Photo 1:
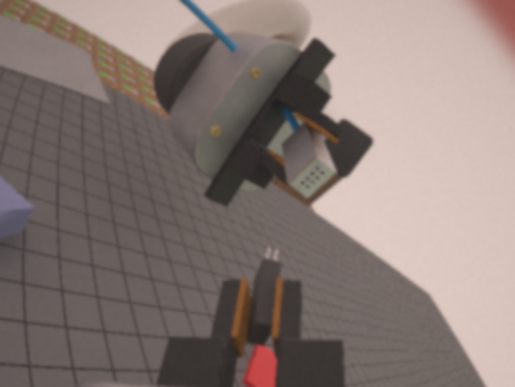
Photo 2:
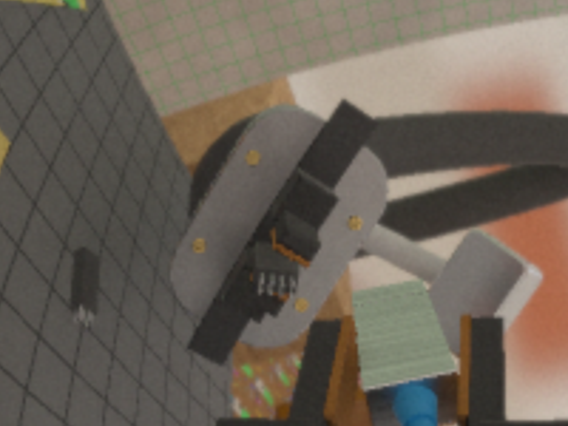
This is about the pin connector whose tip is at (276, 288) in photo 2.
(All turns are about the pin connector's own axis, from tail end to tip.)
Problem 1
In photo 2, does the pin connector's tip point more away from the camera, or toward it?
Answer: Toward
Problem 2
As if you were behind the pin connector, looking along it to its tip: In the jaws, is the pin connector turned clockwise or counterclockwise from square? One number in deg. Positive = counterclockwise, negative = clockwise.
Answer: -23
